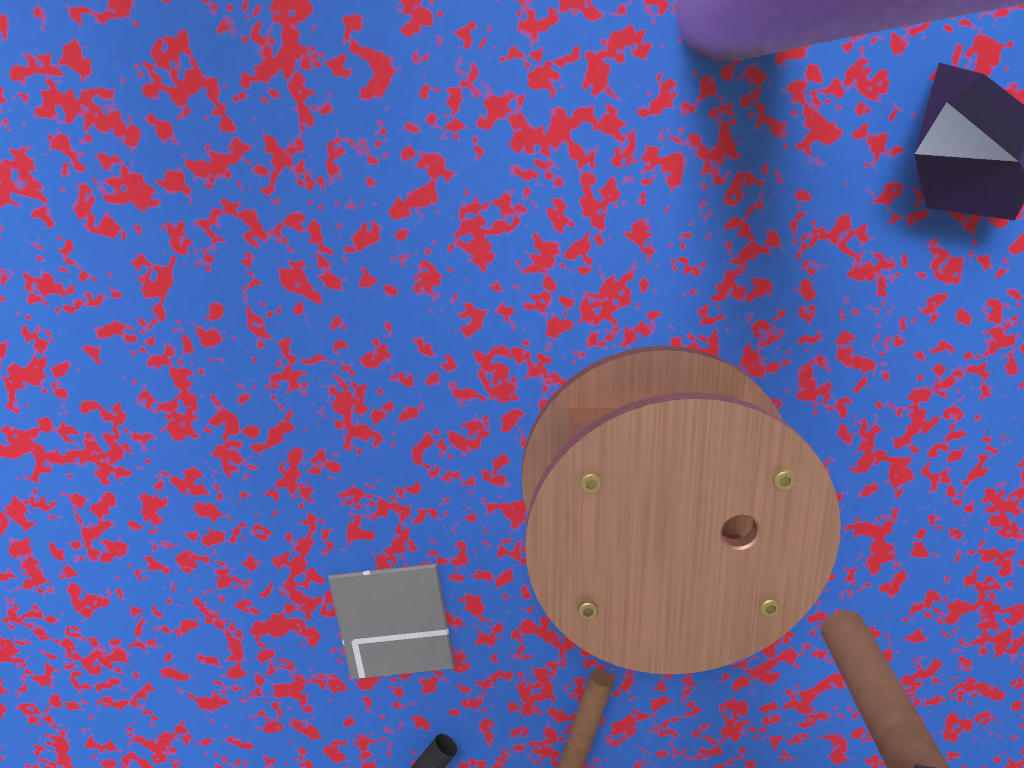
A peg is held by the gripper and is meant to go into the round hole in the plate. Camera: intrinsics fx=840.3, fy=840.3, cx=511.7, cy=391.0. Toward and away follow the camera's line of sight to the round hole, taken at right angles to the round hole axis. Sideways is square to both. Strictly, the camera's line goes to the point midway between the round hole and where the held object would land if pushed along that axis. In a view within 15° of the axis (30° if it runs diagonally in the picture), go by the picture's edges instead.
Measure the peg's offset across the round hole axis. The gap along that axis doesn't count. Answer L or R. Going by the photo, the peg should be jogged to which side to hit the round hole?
L
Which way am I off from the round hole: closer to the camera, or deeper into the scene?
Closer to the camera.
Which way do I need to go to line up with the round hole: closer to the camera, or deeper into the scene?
Deeper into the scene.
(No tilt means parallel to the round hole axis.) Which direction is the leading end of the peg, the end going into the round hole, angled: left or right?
right
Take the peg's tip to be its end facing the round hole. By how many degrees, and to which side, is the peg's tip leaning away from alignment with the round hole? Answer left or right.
2 degrees, right
